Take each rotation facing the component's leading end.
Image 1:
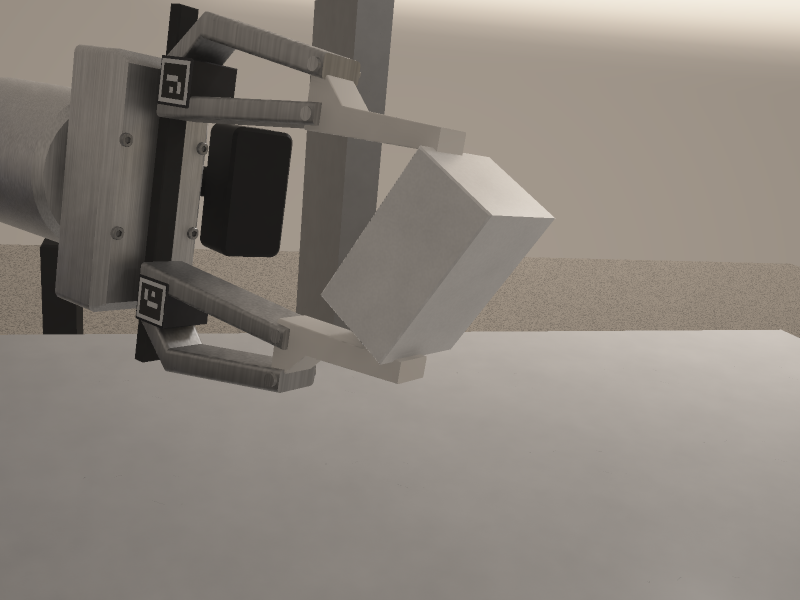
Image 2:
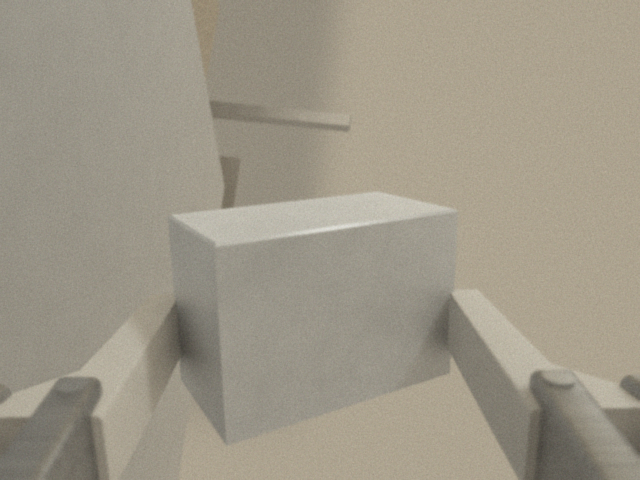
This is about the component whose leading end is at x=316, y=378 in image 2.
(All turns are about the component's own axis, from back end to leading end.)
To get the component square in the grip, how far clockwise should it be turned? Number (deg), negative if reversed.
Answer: -29

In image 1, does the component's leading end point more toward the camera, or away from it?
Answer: toward
